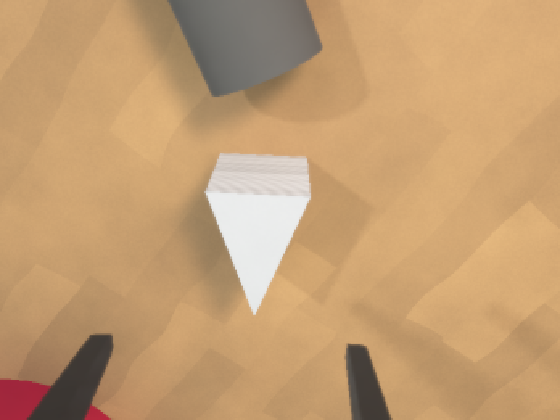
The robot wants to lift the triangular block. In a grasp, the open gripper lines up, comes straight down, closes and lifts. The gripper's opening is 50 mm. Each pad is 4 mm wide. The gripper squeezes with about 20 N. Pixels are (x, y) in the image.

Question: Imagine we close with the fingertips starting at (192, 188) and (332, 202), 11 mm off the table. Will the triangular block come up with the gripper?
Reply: Yes
